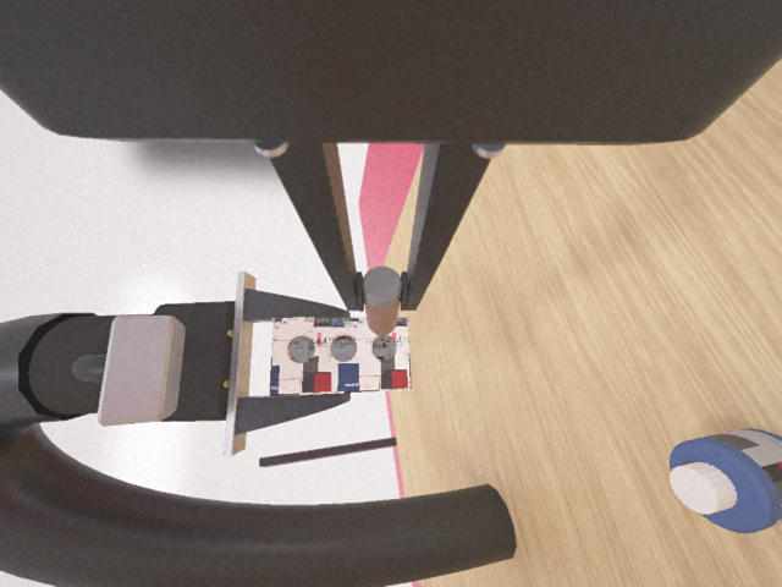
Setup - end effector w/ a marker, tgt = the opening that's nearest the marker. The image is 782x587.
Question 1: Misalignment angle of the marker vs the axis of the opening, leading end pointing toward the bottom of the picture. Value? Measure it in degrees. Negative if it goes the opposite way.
10

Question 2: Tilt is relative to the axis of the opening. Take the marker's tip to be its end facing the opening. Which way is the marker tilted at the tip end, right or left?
Right

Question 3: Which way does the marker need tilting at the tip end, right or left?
Left

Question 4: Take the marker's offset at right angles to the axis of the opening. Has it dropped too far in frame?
No

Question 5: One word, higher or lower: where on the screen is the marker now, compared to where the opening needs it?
higher
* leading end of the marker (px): [382, 339]
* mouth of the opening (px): [385, 347]
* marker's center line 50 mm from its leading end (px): [382, 314]
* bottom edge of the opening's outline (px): [385, 360]
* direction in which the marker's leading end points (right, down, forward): [-0.02, 0.39, 0.92]

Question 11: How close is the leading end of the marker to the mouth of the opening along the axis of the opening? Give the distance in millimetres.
Can't tell exactly when looking along the axis: roughly 0 to 8 mm. A side view would help.
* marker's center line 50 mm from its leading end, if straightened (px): [395, 331]
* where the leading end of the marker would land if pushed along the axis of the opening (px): [382, 339]
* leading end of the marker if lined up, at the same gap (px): [385, 347]
